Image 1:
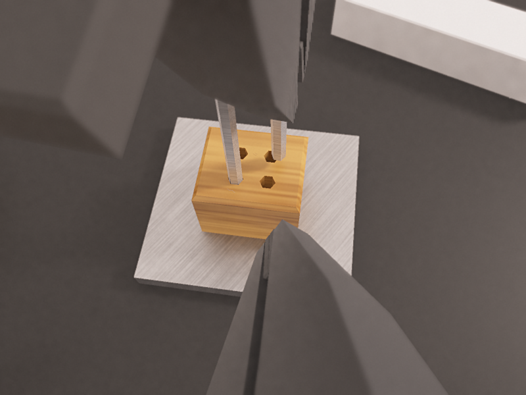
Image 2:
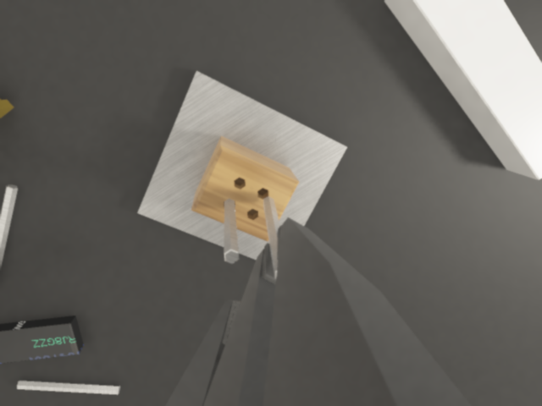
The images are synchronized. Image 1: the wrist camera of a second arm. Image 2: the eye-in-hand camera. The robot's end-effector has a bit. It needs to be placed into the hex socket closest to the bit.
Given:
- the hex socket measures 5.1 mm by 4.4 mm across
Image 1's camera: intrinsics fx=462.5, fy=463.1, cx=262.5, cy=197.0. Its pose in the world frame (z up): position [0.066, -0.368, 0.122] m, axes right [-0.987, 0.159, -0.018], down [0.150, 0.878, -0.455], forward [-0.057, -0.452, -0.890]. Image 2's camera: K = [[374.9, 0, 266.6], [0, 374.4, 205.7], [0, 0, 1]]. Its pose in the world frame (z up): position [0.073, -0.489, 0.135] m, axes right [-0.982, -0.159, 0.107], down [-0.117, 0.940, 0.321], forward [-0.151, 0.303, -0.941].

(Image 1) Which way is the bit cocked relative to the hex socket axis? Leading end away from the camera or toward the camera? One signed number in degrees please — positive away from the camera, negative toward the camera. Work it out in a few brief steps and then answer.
If it were straight, the bit would be seen about 32° from end-on
It's seen about 28° from end-on
Its back end leans 32 - 28 = 4° toward the camera, so its leading end points away from the camera
Final answer: 4

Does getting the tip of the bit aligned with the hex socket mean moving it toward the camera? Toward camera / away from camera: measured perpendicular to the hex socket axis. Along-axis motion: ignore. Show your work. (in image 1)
Image 1: leading end at [278, 155], hex socket at [271, 156]
Image 2: leading end at [268, 201], hex socket at [263, 193]
Let g be the gap along the axis, d the offset away from image 1's camera, and s the offset to the right in image 1
s ≈ 2.3 mm
In image 1 it looks 0.4 mm out along the axis: 0.53 g + 0.85 d - 0.01 s = 0.4
In image 2 it looks 3.6 mm out along the axis: 0.31 g - 0.76 d + 0.57 s = 3.6
Solving: g = 3.4 mm, d = -1.6 mm
Final answer: No

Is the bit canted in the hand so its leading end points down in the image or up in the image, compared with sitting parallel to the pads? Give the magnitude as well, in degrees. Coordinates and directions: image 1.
Down, 8 deg
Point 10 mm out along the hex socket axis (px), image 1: [271, 139]
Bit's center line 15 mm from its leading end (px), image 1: [278, 131]
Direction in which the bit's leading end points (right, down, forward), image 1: [0.03, 0.39, 0.92]
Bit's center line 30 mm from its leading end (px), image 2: [275, 236]
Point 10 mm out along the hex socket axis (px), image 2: [265, 201]
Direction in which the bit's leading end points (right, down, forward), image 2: [-0.07, -0.39, 0.92]
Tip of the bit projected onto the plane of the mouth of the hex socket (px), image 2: [267, 198]
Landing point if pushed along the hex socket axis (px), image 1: [278, 160]
